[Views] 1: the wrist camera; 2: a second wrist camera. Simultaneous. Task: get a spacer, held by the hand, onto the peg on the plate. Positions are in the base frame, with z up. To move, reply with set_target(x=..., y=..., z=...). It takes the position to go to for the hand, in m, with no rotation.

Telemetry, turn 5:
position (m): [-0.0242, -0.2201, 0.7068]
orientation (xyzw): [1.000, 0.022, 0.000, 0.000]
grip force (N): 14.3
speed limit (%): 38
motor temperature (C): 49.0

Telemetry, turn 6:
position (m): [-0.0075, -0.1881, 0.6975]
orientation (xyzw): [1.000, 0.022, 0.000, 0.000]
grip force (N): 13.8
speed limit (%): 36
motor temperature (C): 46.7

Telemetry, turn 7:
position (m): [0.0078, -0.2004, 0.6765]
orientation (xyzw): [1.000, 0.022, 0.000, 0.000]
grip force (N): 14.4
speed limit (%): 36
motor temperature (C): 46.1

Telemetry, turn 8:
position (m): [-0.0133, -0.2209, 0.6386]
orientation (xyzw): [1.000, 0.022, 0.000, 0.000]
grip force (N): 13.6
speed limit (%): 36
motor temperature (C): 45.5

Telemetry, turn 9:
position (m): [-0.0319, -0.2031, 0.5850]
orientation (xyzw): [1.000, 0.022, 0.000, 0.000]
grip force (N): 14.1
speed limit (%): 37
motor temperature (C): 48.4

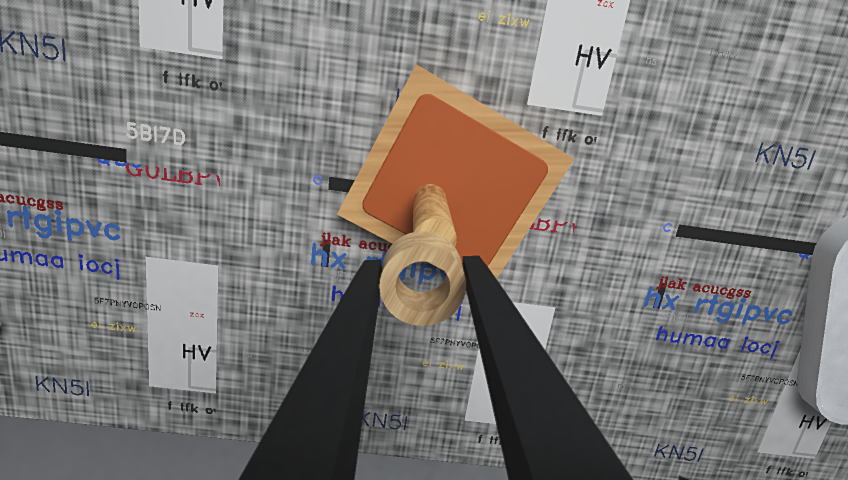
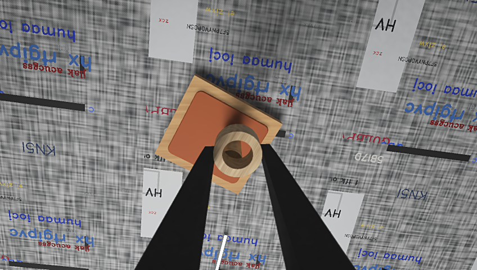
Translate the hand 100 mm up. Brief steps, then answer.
Now at [-0.0319, -0.2031, 0.5850]
Move by [0.0000, 0.0000, 0.1000]
x: -0.0319 + 0.0000 = -0.0319
y: -0.2031 + 0.0000 = -0.2031
z: 0.5850 + 0.1000 = 0.6850
Answer: set_target(x=-0.0319, y=-0.2031, z=0.6850)
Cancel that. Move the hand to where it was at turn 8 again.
set_target(x=-0.0133, y=-0.2209, z=0.6386)
